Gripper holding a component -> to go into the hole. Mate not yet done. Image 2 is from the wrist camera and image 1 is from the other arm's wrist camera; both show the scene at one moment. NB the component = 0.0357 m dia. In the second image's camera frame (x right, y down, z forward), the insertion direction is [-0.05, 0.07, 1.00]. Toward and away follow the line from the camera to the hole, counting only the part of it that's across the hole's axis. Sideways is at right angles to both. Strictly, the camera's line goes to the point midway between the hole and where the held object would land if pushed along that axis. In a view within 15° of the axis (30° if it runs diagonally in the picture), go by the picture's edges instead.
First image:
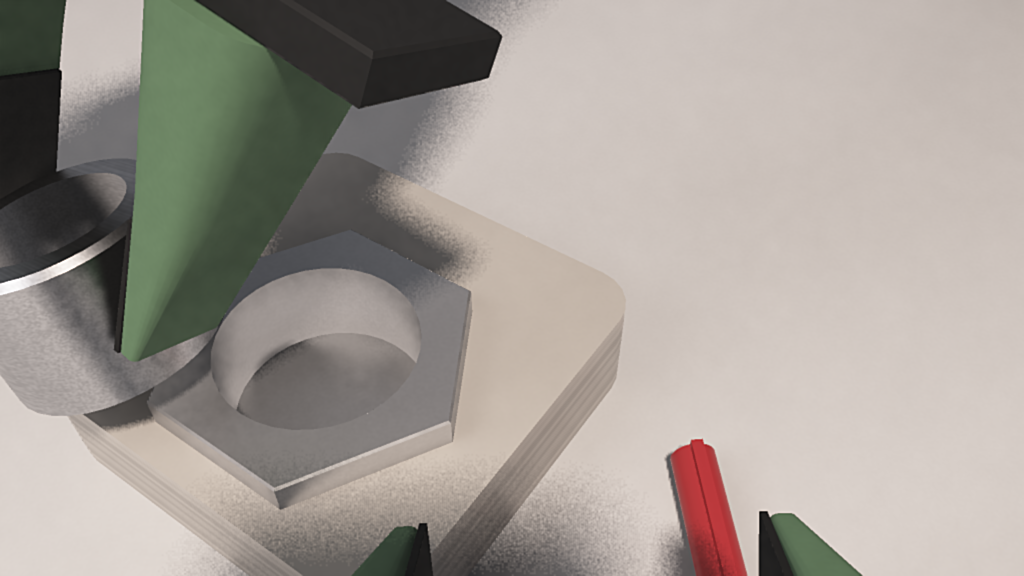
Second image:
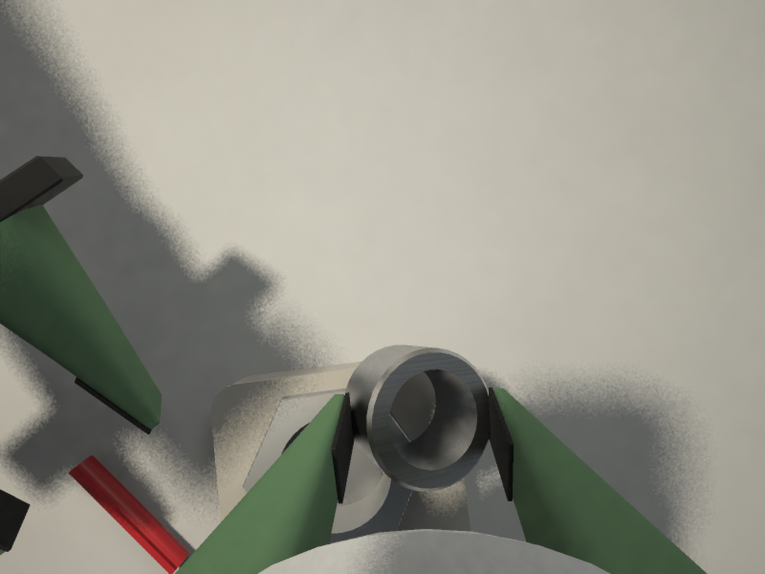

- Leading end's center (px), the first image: (123, 337)
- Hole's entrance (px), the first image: (317, 342)
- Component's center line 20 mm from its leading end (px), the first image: (60, 239)
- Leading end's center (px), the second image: (399, 403)
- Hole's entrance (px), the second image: (334, 474)
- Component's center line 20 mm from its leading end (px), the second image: (427, 415)
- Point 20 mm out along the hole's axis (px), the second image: (330, 502)
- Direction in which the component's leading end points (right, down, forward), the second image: [-0.33, 0.10, 0.94]
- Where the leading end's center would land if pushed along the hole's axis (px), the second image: (397, 398)
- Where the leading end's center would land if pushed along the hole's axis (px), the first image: (135, 361)
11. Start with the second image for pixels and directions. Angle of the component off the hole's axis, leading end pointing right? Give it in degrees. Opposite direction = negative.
-16
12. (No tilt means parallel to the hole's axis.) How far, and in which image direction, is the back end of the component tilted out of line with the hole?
16° to the right
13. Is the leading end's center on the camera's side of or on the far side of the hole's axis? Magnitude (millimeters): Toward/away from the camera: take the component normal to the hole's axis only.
Camera's side, 22 mm
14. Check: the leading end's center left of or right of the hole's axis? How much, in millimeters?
Right, 22 mm
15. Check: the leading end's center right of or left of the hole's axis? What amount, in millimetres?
Right, 22 mm
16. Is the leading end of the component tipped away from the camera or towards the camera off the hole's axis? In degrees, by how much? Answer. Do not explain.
Away, 1 deg
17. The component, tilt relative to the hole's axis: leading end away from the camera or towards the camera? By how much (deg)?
Away, 1 deg
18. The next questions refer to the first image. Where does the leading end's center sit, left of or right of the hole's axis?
Left
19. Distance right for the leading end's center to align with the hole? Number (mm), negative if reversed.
29
